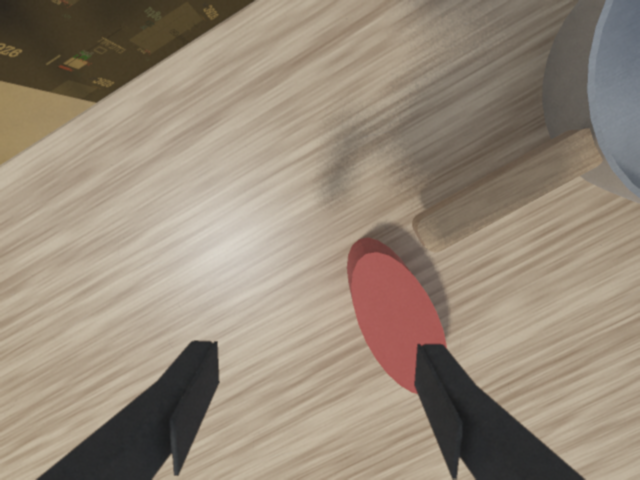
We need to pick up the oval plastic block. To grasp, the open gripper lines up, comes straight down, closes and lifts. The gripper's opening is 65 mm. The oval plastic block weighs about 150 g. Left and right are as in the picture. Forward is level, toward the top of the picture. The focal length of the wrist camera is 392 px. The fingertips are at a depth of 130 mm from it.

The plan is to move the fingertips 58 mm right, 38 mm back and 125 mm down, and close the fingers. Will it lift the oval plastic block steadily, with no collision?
No.
